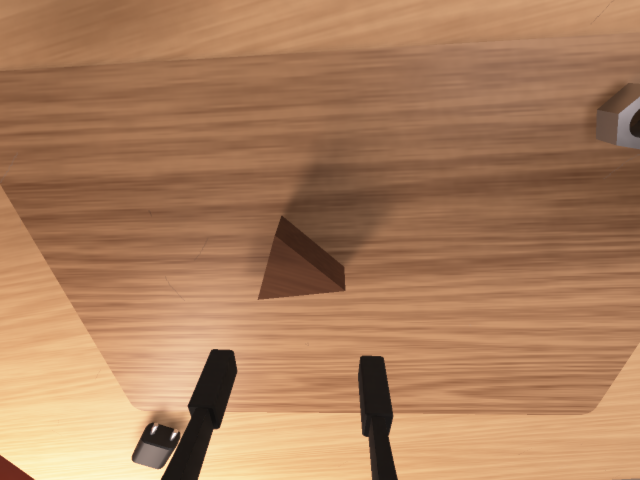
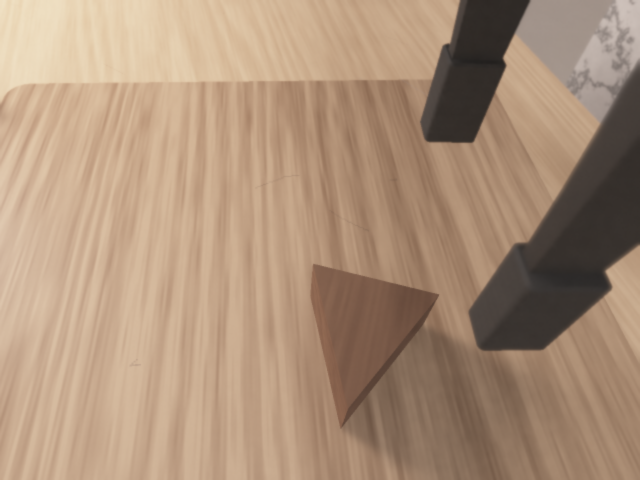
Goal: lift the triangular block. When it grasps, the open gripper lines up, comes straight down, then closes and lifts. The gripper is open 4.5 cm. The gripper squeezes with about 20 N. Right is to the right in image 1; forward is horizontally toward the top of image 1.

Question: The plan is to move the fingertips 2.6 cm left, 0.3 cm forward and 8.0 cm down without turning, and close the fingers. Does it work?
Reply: No.

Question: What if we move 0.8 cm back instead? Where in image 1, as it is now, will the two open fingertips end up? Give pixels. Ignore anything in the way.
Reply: (239, 374) and (357, 379)

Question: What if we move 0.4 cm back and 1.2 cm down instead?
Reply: (245, 343) and (356, 348)
